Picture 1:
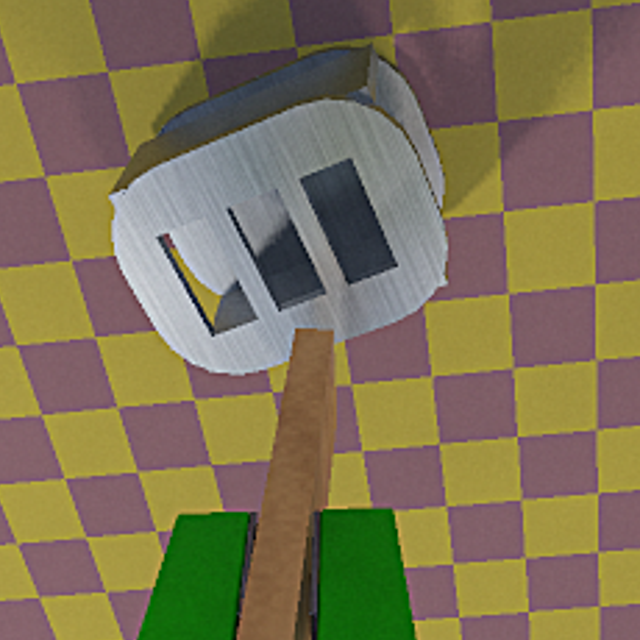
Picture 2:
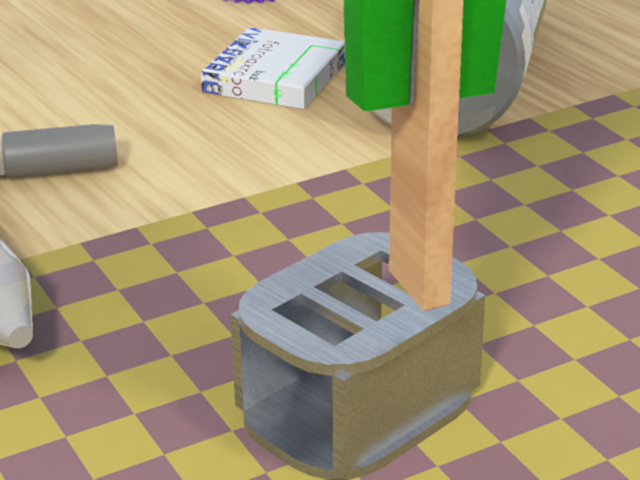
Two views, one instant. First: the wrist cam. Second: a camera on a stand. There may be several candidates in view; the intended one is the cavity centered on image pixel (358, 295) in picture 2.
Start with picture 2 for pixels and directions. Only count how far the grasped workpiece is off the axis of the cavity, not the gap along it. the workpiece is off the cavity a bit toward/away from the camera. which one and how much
toward, 13 mm

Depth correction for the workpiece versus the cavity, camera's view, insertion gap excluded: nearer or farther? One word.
farther

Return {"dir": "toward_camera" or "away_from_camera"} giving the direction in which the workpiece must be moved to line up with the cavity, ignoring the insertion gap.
{"dir": "away_from_camera"}

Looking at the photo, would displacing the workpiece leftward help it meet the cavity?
Yes

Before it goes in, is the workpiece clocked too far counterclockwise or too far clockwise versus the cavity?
clockwise

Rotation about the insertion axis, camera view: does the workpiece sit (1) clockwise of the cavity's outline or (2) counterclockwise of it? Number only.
1
